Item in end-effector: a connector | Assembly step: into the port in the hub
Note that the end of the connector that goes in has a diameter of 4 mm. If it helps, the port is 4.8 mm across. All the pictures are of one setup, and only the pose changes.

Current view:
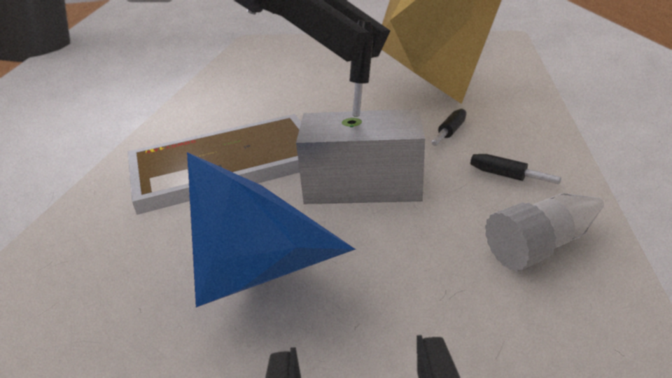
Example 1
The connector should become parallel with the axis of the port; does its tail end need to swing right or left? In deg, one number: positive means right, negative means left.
-7.7

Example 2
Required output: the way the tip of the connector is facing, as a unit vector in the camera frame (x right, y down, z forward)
[-0.07, 0.91, 0.40]

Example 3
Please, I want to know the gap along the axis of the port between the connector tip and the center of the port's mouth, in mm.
2 mm

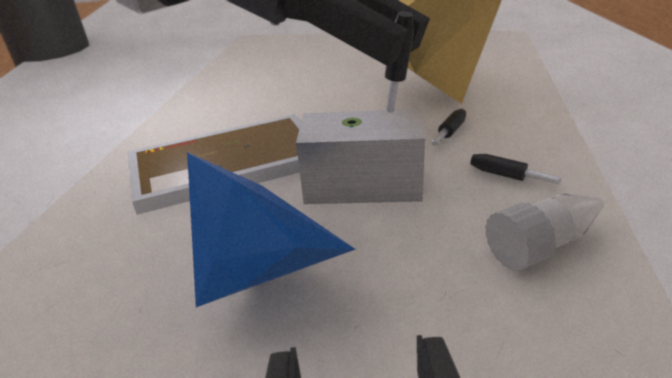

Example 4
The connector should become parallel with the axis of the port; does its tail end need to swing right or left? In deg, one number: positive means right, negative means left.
-7.9

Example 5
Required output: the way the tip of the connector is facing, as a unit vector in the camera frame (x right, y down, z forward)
[-0.07, 0.78, 0.62]

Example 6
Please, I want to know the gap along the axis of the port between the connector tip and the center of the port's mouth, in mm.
10 mm

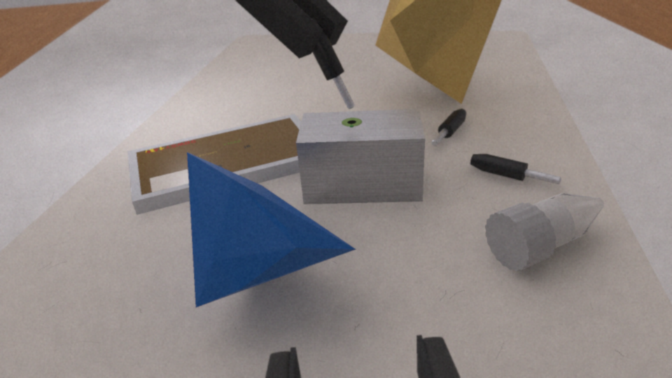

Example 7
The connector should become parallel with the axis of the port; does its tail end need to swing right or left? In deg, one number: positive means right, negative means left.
23.4

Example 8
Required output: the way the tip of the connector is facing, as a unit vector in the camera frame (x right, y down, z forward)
[0.45, 0.82, 0.35]

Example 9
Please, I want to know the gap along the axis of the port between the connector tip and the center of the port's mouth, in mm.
9 mm

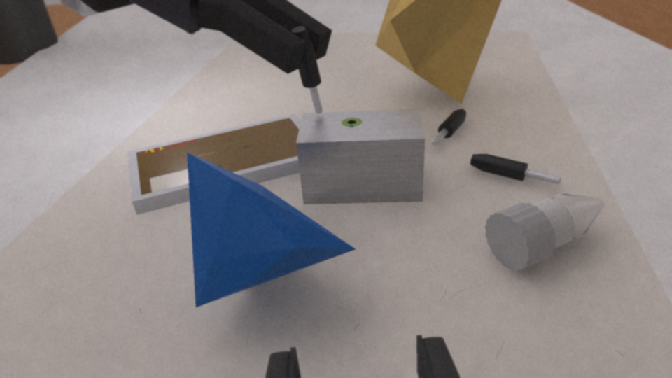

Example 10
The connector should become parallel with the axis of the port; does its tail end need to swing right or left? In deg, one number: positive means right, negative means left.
7.3

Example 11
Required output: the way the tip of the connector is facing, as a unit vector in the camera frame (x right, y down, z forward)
[0.19, 0.73, 0.66]

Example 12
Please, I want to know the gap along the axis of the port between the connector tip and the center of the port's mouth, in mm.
2 mm

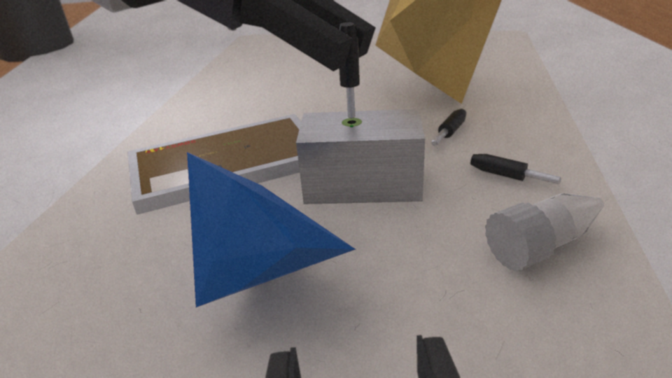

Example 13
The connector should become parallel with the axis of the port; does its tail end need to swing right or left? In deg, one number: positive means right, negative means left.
0.0

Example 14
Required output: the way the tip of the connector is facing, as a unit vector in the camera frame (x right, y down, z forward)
[0.06, 0.84, 0.55]

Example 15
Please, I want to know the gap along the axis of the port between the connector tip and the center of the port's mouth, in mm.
3 mm

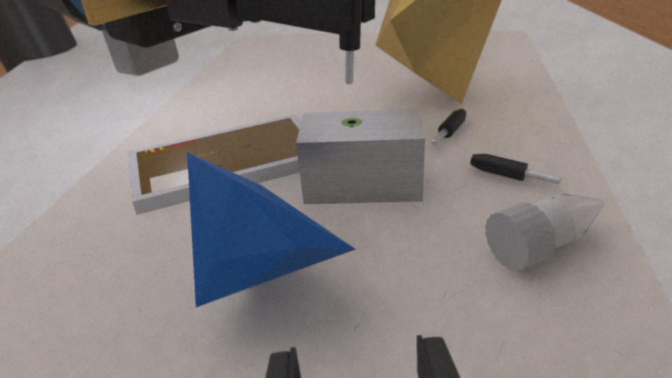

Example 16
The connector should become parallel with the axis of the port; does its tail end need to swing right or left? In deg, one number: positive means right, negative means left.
-3.6

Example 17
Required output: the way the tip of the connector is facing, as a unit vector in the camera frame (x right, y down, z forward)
[0.00, 0.80, 0.59]

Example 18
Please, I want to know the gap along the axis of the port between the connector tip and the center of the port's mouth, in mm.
22 mm

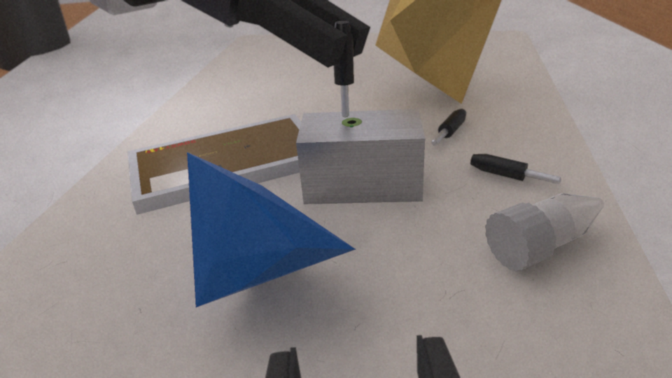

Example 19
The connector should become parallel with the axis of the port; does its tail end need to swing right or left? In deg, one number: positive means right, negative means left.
-1.1

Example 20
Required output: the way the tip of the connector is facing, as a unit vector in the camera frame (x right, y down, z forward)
[0.04, 0.87, 0.50]

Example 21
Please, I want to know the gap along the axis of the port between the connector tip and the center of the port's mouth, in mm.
3 mm

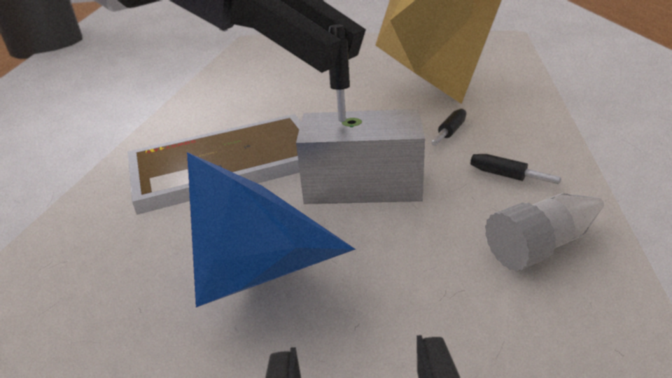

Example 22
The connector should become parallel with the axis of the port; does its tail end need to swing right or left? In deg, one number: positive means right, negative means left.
0.1

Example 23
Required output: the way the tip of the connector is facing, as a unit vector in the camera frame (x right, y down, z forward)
[0.07, 0.87, 0.49]

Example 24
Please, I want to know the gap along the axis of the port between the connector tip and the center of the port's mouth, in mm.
2 mm
